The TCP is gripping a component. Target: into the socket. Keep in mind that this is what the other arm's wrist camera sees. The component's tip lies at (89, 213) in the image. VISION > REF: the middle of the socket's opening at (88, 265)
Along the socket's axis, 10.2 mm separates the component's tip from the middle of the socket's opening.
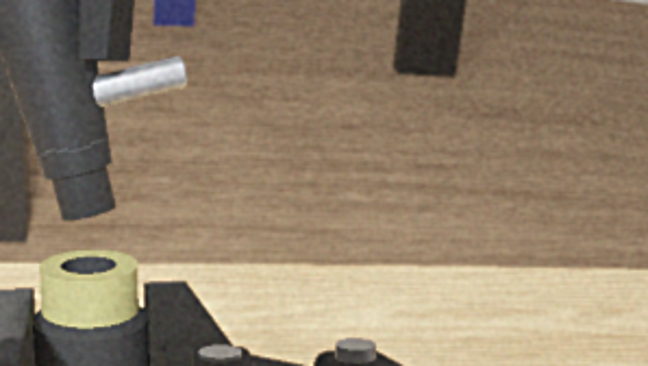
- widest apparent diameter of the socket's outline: 55 px
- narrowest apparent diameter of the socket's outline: 17 px
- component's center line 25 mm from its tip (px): (43, 28)
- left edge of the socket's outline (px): (60, 266)
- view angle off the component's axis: 82 degrees
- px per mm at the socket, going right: 6.9
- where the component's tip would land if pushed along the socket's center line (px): (92, 286)

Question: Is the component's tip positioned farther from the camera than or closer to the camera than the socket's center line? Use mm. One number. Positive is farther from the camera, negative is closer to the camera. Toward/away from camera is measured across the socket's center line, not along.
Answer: -9.4

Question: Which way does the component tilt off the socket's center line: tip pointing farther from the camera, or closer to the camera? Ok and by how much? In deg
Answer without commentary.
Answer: closer, 7 degrees

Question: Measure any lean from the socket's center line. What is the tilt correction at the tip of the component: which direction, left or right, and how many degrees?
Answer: Left, 12°

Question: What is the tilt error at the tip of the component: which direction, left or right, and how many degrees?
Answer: Right, 12°
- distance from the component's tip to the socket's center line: 9.4 mm
